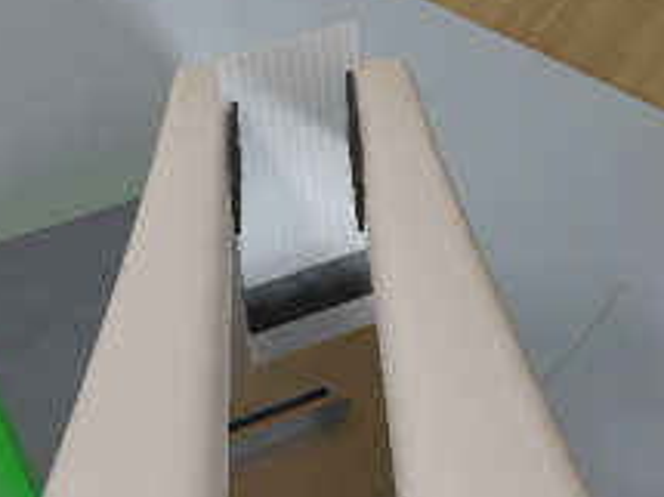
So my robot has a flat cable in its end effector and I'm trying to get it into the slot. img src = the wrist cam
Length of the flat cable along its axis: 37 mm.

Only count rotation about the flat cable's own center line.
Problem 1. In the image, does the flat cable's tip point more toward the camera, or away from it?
away
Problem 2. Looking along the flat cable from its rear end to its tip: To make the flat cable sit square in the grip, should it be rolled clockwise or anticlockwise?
clockwise
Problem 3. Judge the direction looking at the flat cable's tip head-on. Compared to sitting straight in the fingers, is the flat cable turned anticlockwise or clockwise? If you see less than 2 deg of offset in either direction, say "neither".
clockwise
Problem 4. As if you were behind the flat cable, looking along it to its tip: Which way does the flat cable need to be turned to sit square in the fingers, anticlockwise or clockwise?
clockwise
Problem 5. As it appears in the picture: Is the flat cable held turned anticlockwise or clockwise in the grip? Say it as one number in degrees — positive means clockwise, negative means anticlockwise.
-24
